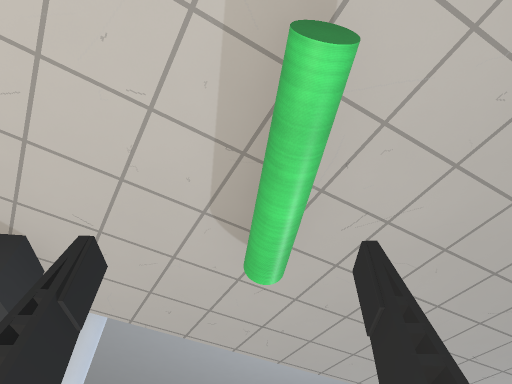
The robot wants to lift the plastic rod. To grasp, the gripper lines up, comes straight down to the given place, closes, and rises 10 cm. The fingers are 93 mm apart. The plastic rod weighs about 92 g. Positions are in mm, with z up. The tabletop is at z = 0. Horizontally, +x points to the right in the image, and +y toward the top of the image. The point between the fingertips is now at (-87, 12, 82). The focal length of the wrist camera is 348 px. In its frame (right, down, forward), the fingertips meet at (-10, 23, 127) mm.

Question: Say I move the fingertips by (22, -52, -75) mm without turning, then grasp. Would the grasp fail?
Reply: No.

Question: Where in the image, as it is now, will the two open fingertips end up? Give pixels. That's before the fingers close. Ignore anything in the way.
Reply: (203, 211) and (353, 213)

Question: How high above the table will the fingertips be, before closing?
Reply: 8 mm
